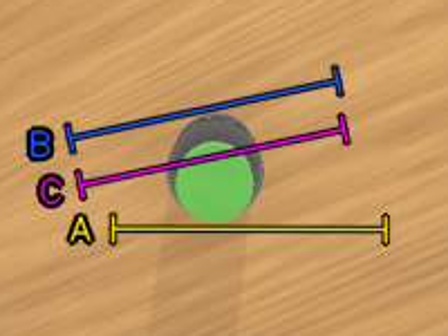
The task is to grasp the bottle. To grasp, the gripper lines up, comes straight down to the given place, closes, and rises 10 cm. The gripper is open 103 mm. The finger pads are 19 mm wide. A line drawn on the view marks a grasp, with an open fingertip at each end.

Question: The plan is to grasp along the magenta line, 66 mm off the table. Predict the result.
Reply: It's held firmly, and lifts cleanly.
